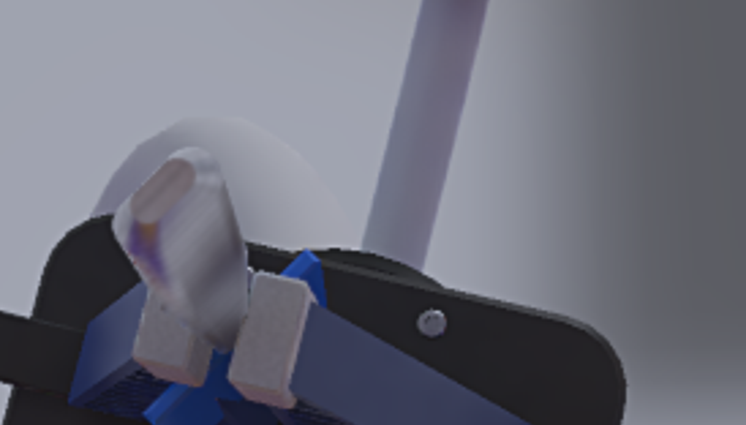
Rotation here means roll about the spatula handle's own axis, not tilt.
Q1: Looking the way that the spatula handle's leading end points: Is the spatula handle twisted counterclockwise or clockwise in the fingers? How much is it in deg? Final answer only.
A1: counterclockwise, 30.4 degrees
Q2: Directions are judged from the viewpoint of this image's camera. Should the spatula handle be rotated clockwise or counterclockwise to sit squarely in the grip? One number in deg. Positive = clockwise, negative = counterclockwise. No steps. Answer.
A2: -30.4
